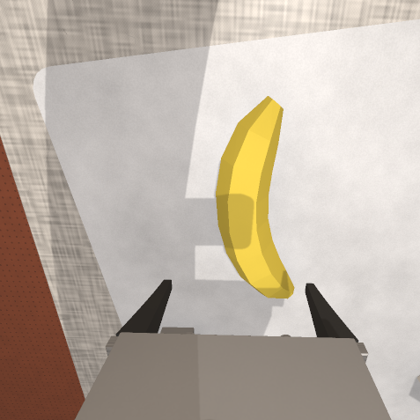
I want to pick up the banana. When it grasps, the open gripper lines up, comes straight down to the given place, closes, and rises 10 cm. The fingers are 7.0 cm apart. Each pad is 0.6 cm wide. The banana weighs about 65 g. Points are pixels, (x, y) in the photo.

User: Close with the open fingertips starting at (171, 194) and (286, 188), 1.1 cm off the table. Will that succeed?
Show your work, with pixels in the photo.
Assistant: Way in: clear.
The fingers overlap it by 1.7 cm from their tips.
Width at the pads: 3.2 cm
Once gripped, the pads press on it head-on.
Weight: about 65 g
Center of mass: (252, 220), 1.9 cm horizontally from the middle of where it's gripped
The pads can hold that.
Answer: Yes
